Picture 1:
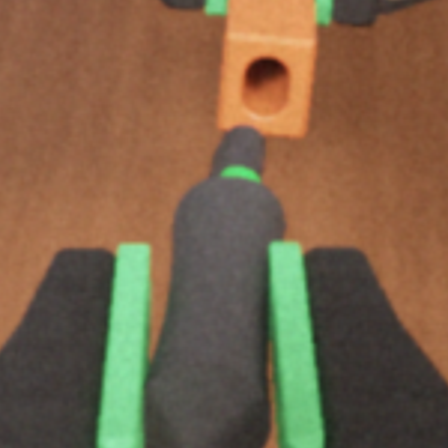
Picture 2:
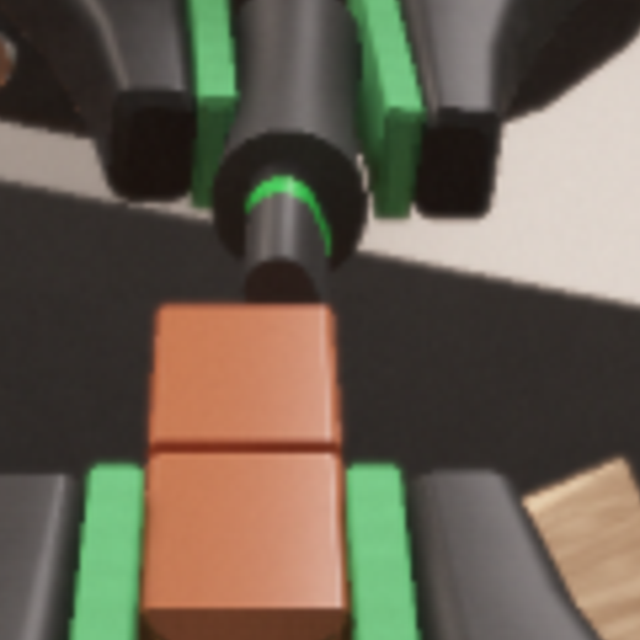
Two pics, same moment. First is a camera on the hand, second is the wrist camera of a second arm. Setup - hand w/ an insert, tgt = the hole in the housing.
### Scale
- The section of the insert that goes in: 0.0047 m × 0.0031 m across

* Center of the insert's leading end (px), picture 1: [239, 150]
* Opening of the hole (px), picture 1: [265, 88]
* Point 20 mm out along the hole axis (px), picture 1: [261, 225]
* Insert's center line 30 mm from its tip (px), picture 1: [203, 411]
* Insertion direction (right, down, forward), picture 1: [0.06, -0.42, 0.90]
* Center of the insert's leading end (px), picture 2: [284, 305]
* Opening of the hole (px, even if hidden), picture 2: [244, 398]
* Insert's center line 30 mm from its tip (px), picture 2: [296, 58]
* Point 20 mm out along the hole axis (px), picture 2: [245, 201]
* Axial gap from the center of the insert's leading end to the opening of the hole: 9.5 mm
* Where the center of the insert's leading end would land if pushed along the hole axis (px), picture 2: [288, 407]
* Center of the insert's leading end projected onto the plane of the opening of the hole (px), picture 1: [243, 91]
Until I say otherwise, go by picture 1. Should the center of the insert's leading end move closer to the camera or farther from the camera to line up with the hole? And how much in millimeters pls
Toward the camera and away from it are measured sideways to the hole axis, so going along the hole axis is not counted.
Closer, 0.3 mm
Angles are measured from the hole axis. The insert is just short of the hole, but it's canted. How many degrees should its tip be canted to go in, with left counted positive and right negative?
+2°
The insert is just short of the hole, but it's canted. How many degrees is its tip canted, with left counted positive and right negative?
-2°
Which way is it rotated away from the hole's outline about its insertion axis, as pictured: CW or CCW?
CW
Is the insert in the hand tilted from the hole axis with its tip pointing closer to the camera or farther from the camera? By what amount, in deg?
Farther, 1°
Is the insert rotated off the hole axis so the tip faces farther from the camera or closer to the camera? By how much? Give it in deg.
Farther, 1°
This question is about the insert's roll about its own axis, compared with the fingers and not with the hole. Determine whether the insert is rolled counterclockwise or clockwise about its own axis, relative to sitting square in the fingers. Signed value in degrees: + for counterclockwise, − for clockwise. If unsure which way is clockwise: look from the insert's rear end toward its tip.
-27
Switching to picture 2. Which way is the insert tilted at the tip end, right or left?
Left
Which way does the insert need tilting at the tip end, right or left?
Right
